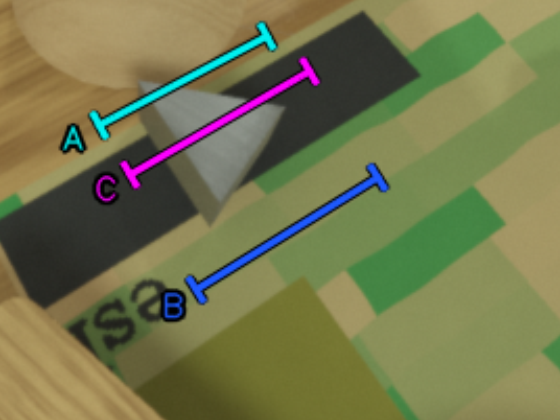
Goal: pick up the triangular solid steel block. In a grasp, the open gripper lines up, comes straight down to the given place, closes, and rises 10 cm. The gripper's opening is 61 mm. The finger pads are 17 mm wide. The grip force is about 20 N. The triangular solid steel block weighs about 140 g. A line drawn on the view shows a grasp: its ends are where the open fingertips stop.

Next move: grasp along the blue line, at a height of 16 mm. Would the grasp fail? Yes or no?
Yes
